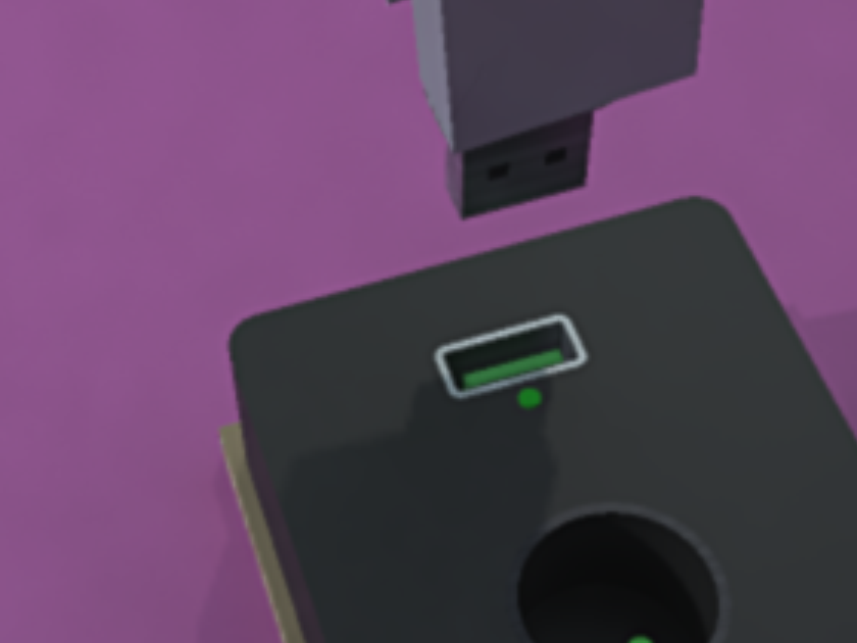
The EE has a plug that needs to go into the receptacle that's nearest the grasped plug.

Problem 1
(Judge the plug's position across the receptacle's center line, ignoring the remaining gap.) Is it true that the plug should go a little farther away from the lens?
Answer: No
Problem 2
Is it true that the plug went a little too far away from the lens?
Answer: Yes
